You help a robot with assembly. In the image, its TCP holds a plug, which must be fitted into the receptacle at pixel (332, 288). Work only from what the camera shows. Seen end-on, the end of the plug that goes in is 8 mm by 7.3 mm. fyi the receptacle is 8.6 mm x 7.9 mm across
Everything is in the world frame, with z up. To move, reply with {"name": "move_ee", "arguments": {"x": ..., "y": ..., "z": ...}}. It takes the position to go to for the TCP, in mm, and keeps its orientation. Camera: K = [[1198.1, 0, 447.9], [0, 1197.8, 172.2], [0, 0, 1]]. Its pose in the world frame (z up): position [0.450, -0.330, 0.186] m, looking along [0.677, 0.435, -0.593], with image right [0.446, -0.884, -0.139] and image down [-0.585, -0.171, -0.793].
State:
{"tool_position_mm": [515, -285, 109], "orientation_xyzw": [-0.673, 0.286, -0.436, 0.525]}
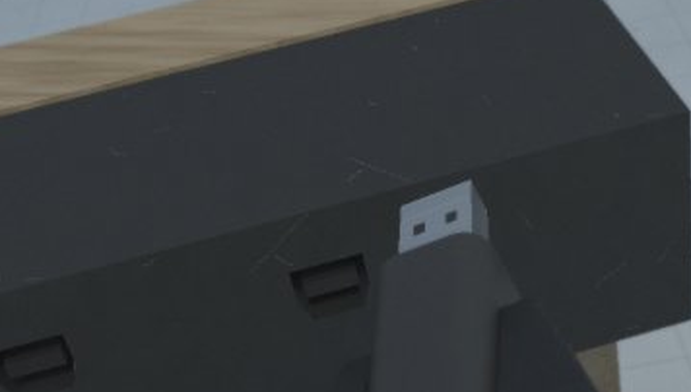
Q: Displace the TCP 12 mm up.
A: {"name": "move_ee", "arguments": {"x": 515, "y": -285, "z": 121}}
